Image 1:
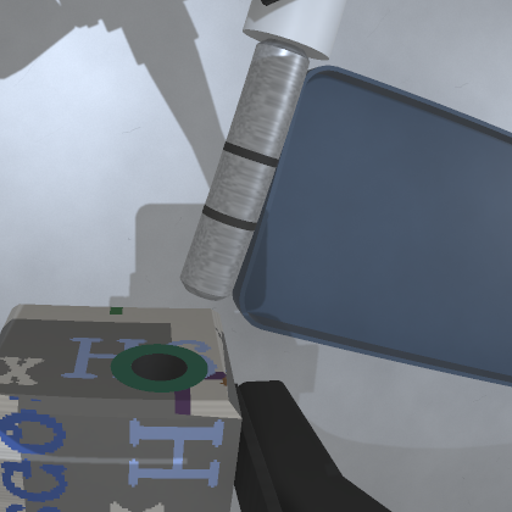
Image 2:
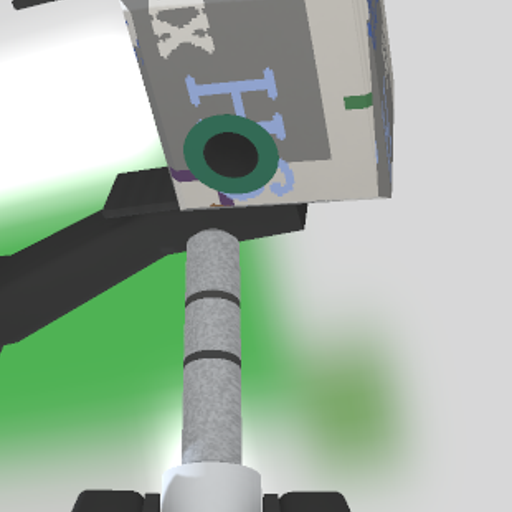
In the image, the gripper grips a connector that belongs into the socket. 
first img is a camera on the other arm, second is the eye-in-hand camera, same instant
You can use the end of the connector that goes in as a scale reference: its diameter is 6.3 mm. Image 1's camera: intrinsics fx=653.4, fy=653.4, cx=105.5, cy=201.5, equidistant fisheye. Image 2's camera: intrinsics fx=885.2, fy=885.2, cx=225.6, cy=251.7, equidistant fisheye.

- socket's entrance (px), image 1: (159, 366)
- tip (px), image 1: (202, 292)
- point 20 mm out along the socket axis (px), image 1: (164, 213)
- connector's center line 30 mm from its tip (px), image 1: (285, 45)
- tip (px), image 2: (213, 239)
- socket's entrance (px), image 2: (230, 155)
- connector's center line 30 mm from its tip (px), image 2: (211, 478)
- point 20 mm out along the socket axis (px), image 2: (201, 259)
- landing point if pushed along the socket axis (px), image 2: (227, 186)
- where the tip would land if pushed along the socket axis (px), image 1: (197, 372)

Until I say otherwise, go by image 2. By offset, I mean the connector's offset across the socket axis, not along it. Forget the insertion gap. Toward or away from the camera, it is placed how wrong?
Too far away from the camera

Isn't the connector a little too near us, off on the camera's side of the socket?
No

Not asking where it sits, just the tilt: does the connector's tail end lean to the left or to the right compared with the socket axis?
right

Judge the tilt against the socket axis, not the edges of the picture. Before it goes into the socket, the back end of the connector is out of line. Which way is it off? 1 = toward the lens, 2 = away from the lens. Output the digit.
2
